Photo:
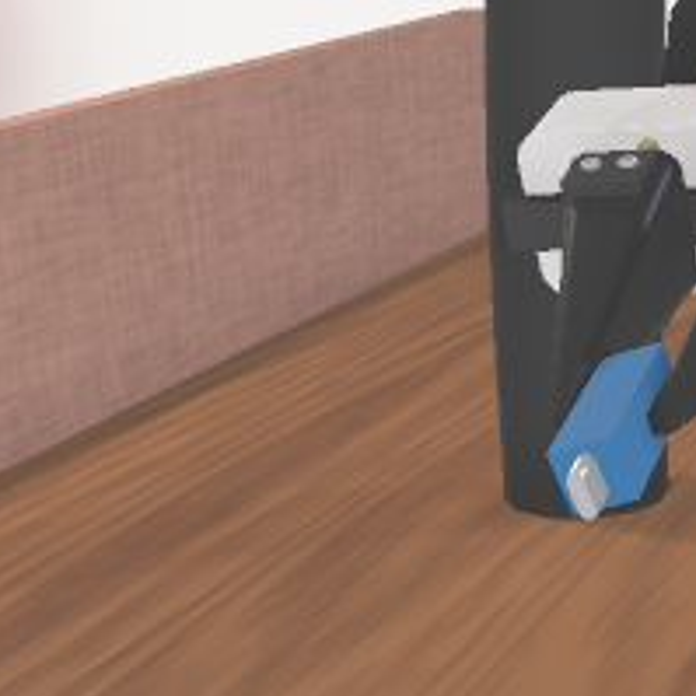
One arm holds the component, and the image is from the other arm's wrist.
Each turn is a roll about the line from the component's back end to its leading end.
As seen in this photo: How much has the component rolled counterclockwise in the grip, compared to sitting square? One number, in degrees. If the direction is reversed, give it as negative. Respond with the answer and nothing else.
13.2
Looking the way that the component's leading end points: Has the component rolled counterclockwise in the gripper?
No
